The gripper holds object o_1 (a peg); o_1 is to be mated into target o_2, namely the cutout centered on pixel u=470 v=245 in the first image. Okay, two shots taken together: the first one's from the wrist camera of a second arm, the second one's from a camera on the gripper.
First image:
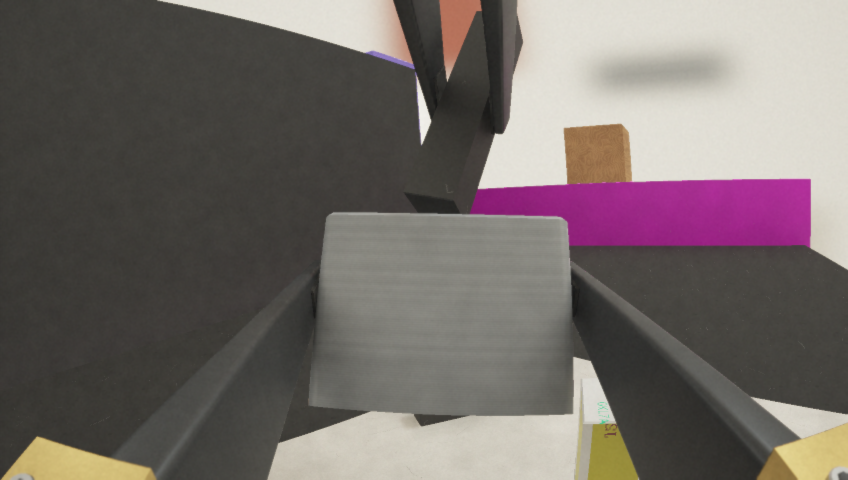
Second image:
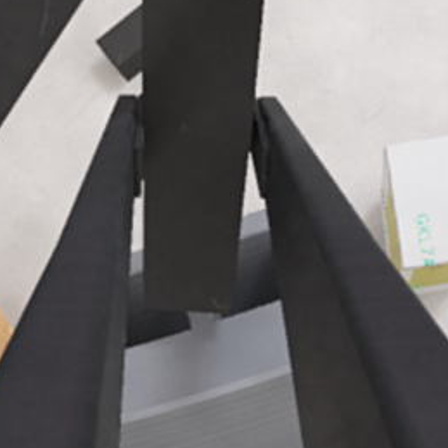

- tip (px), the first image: (435, 209)
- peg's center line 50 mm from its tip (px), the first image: (480, 81)
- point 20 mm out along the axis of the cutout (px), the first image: (470, 184)
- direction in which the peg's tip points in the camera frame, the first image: [-0.32, 0.90, -0.30]
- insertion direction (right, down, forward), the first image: [-0.04, 0.94, -0.34]
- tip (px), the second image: (190, 279)
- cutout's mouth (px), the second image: (247, 271)
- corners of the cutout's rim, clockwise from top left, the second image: (195, 252), (277, 225), (303, 290), (214, 320)
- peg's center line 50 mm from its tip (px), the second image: (202, 52)
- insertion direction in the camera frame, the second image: [0.27, 0.77, 0.58]
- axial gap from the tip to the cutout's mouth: 9.2 mm
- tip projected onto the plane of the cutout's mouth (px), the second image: (201, 306)
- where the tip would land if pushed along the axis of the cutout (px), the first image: (434, 239)
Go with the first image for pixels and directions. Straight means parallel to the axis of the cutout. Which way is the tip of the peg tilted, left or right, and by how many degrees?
Left, 16 degrees
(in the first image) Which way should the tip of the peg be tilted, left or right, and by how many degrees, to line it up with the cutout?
Right, 16 degrees
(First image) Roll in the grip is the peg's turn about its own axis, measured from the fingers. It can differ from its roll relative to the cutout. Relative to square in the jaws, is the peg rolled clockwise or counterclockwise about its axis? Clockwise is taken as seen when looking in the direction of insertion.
clockwise
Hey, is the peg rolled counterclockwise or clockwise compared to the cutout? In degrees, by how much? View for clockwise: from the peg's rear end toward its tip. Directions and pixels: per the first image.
clockwise, 16°
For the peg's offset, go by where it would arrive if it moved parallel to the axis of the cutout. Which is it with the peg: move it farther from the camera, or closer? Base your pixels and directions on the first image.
Move it farther from the camera, 4.8 mm.
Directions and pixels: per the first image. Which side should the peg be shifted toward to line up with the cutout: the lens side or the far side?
the far side
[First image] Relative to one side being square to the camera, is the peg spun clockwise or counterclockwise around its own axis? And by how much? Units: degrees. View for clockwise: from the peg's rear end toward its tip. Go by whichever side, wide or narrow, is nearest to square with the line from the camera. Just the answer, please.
clockwise, 25°
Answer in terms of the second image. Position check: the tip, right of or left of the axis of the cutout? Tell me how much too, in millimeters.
left, 10.6 mm
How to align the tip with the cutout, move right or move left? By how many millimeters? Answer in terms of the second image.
right, 10.6 mm
